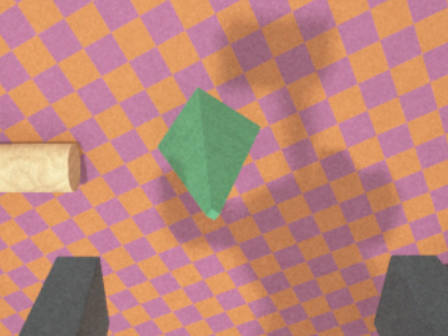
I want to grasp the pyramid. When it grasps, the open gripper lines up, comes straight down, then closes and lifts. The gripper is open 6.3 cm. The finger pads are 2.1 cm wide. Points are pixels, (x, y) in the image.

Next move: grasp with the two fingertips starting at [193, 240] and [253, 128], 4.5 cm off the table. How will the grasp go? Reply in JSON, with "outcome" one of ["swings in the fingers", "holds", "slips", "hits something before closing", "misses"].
{"outcome": "holds"}
